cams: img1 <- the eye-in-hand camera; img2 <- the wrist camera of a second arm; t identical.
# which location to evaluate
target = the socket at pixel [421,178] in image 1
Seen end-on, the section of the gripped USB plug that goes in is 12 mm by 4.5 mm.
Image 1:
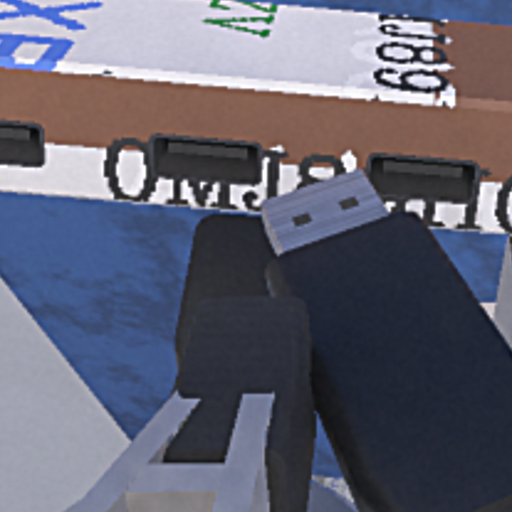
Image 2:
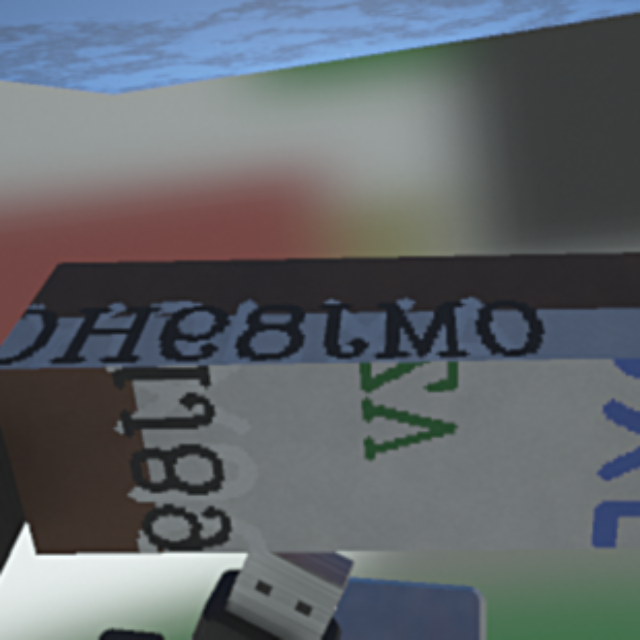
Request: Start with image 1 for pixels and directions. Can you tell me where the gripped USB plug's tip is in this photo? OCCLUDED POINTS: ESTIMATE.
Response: (313, 199)
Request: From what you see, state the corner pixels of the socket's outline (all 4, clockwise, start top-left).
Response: (371, 155), (476, 164), (471, 201), (368, 192)
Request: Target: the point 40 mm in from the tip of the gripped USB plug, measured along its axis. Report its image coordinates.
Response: (457, 465)
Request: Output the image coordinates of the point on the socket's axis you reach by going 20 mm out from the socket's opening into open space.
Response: (422, 277)
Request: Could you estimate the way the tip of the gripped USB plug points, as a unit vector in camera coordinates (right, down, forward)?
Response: [-0.36, -0.41, 0.84]
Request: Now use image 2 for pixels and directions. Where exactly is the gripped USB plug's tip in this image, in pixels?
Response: (304, 551)
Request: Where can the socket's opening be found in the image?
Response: (186, 503)
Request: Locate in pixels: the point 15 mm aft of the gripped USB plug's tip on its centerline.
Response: (267, 633)
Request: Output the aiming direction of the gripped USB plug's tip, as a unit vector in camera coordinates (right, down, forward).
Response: [0.35, -0.86, -0.38]
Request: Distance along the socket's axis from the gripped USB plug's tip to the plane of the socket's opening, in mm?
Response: 9.7 mm
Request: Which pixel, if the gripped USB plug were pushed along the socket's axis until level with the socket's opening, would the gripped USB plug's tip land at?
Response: (298, 489)
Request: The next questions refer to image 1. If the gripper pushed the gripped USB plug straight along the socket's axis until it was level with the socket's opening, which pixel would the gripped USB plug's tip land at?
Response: (321, 156)
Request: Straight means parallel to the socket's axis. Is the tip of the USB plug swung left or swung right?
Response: It's swung left.
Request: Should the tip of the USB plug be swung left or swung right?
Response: It should be swung right.
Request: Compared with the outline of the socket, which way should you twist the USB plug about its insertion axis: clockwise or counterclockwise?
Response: Twist it clockwise.
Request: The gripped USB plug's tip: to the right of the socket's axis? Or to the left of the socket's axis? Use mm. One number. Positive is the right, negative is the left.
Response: -12.4
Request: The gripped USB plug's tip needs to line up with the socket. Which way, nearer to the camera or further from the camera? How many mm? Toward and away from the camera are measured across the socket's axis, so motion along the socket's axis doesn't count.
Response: further, 2.0 mm
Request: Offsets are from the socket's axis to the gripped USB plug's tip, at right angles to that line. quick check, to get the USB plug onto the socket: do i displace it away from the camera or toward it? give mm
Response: away from the camera, 2.0 mm
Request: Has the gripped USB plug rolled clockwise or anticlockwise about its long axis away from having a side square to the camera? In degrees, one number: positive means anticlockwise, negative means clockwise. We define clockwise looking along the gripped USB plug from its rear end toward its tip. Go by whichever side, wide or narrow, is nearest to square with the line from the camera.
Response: -13
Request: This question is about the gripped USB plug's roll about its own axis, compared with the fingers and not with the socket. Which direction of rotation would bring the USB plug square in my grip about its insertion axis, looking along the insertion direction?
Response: Clockwise
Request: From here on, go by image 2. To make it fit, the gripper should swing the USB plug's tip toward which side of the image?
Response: Left
